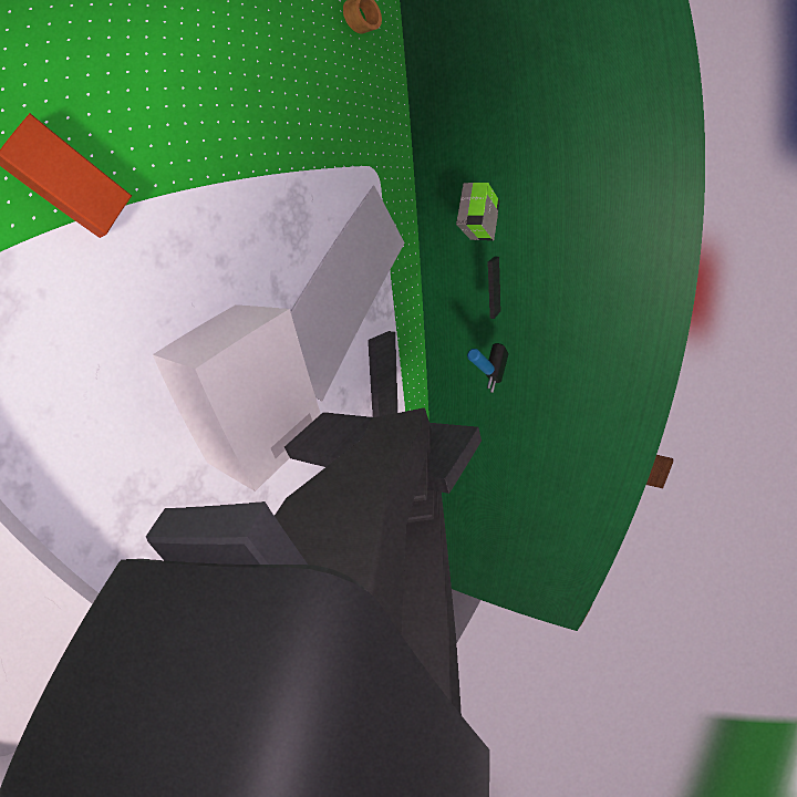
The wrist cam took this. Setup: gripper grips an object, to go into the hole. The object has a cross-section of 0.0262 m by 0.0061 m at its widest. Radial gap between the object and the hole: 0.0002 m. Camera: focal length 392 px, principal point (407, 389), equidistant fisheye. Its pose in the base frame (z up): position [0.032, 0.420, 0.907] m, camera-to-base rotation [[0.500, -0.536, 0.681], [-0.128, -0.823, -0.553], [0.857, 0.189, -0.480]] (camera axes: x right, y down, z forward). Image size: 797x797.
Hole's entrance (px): (292, 435)
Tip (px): (306, 434)
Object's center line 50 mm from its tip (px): (400, 449)
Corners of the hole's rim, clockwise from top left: (270, 448), (309, 412), (313, 423), (275, 459)
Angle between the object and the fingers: 64 degrees
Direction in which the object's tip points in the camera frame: [-0.82, -0.03, 0.57]
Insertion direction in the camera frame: [-0.86, -0.19, 0.48]
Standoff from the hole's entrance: 7.8 mm
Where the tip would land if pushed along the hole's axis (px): (294, 429)
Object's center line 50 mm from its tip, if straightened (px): (404, 468)
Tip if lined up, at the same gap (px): (305, 440)
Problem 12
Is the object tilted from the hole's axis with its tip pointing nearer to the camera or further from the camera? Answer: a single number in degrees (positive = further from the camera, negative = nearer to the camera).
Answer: +8
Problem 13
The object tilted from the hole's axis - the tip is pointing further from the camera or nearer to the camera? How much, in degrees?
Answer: Further, 8 degrees
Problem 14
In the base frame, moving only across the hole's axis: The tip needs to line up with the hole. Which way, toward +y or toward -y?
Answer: -y
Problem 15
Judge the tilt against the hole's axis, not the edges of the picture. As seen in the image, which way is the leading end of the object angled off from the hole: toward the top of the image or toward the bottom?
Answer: bottom
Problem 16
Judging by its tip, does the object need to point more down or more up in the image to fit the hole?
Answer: up
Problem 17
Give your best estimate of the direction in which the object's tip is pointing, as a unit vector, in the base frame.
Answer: [-0.01, -0.18, -0.98]
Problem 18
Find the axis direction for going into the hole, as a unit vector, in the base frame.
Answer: [0.00, 0.00, -1.00]
